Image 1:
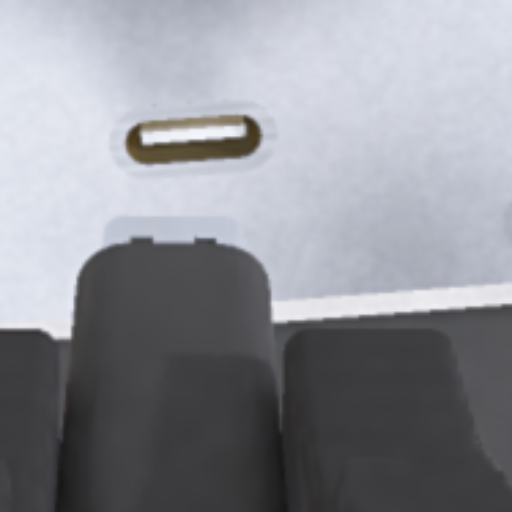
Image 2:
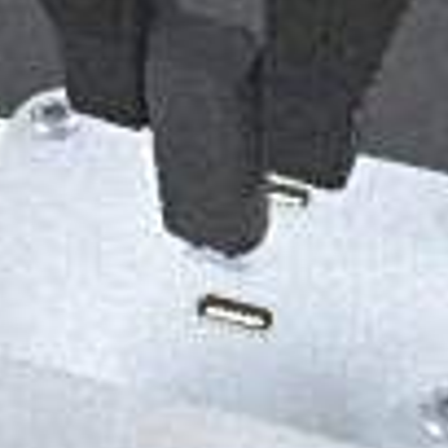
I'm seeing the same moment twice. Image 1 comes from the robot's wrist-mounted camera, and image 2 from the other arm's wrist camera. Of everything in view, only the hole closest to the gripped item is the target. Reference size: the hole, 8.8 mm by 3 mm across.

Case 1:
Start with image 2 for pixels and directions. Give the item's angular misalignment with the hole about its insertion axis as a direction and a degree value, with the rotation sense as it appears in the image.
clockwise 5 deg

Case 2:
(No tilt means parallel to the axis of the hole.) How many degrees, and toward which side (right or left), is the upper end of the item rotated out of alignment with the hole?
2° to the left

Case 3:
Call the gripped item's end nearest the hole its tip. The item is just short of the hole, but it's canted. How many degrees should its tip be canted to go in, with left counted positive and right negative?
+2°

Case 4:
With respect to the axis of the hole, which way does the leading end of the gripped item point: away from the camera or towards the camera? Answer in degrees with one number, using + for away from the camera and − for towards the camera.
2

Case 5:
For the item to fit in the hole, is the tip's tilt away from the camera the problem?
Yes

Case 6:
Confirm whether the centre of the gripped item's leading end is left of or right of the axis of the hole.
left

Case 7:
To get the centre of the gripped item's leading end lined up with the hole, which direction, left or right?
right
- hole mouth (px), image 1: (193, 139)
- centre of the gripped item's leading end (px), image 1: (173, 233)
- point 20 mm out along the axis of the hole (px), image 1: (199, 287)
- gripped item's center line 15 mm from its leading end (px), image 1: (172, 374)
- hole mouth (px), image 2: (234, 312)
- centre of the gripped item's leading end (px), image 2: (219, 257)
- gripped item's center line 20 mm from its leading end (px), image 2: (211, 145)
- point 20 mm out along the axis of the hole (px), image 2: (234, 208)
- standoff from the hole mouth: 11.6 mm
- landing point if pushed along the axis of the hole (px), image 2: (220, 315)
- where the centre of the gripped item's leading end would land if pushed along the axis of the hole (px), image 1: (172, 152)
